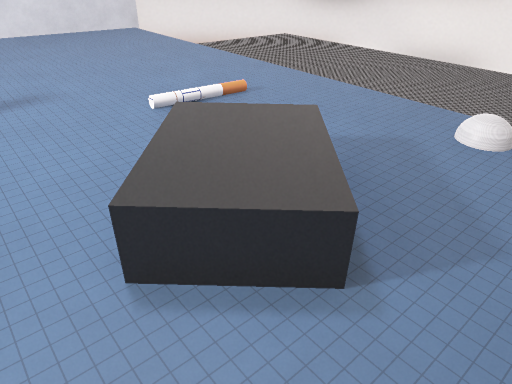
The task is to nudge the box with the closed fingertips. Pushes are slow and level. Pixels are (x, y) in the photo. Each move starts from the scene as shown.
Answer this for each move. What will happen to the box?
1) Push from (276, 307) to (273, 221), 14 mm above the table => It slides, and turns counterclockwise by about 10° (seen from above).
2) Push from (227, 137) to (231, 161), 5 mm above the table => It slides along with almost no turn.
